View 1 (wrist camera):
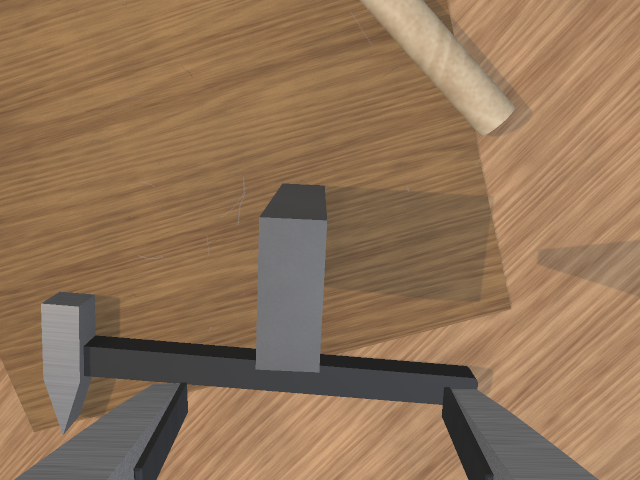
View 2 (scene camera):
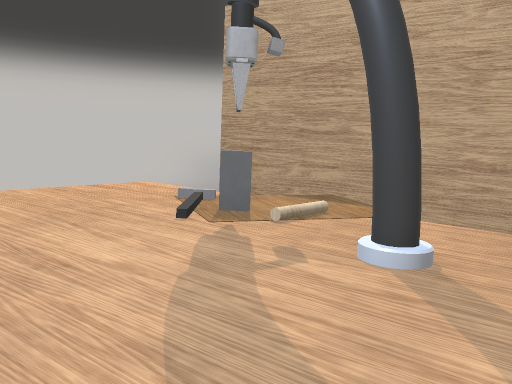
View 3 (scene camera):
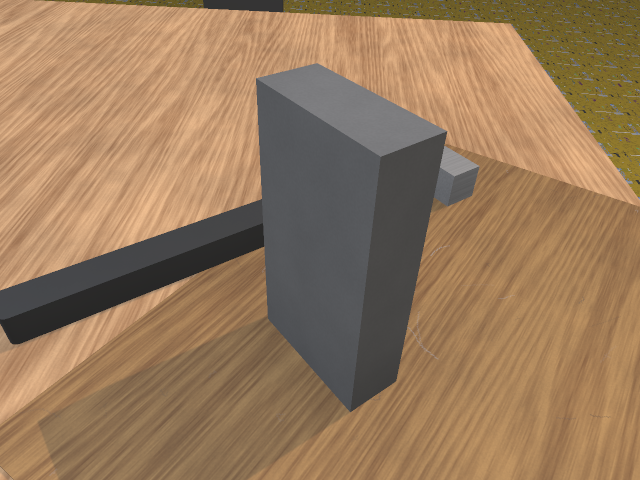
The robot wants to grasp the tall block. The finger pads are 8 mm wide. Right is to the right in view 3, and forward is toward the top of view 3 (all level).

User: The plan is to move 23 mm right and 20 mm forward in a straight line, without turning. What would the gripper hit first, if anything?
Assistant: Nothing
